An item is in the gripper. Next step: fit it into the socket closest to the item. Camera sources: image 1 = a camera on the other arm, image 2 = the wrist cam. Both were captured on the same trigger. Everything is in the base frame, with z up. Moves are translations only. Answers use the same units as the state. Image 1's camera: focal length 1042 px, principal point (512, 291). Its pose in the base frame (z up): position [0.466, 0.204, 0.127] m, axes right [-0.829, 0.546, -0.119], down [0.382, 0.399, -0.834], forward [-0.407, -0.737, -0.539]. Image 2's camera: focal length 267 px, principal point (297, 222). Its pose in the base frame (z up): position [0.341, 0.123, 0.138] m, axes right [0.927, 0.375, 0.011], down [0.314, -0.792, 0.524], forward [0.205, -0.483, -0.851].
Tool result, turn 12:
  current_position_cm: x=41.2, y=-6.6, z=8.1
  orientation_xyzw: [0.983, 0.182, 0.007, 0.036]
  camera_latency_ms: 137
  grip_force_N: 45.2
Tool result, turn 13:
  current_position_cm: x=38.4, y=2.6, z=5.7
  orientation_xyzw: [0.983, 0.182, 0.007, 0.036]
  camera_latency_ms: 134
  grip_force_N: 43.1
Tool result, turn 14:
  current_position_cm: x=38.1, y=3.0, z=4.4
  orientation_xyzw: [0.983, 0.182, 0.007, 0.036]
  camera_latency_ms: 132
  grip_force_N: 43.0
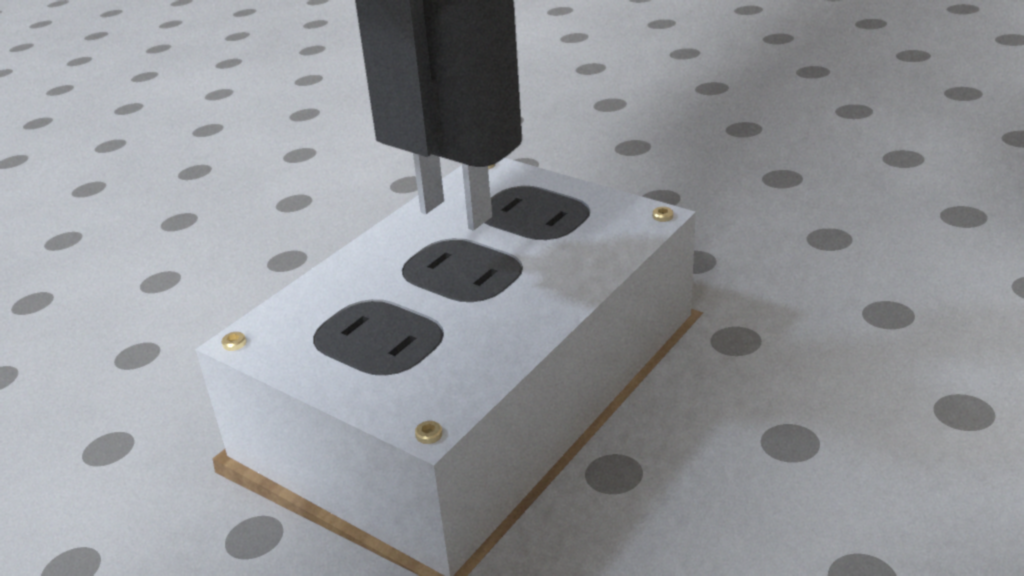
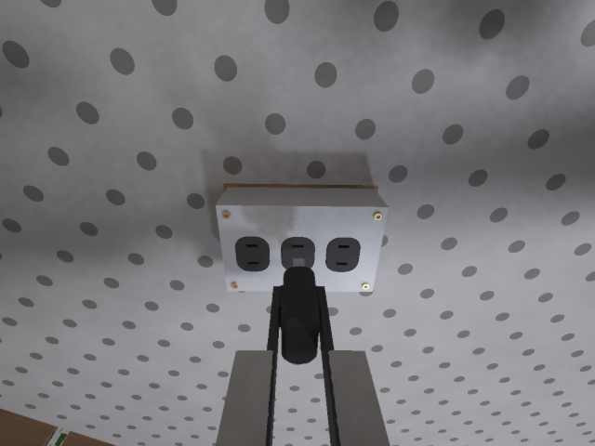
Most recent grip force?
43.0 N
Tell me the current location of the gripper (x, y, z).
x=38.1, y=3.0, z=4.4
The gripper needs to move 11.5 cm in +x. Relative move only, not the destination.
x=11.5, y=0.0, z=0.0
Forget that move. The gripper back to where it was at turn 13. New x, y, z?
x=38.4, y=2.6, z=5.7
